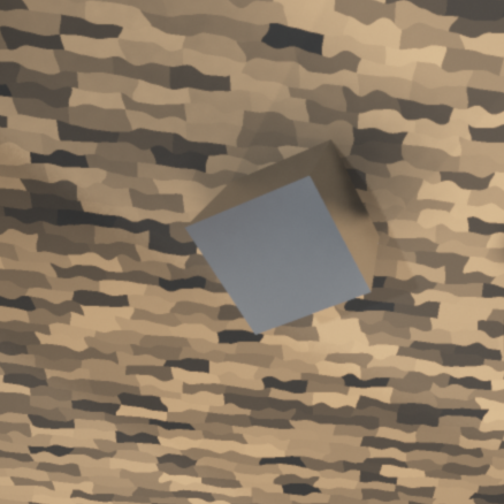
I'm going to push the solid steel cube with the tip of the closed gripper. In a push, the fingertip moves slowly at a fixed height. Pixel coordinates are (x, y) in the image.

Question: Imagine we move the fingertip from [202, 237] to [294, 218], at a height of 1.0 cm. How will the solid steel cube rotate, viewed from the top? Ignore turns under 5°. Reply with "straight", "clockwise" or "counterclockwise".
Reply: straight
